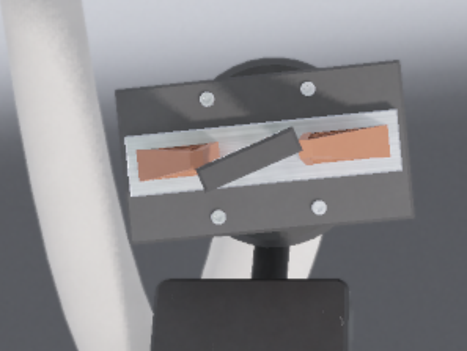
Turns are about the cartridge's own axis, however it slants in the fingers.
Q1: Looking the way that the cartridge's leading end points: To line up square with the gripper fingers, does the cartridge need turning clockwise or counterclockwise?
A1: counterclockwise
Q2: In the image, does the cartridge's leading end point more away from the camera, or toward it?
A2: toward
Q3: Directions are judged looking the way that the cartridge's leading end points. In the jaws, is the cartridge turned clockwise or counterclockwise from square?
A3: clockwise
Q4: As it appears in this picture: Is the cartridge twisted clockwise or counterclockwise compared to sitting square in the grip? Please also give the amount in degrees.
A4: counterclockwise, 17.9°
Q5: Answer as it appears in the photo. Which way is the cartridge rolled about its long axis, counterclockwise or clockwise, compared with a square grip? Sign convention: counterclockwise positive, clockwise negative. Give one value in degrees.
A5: 17.9
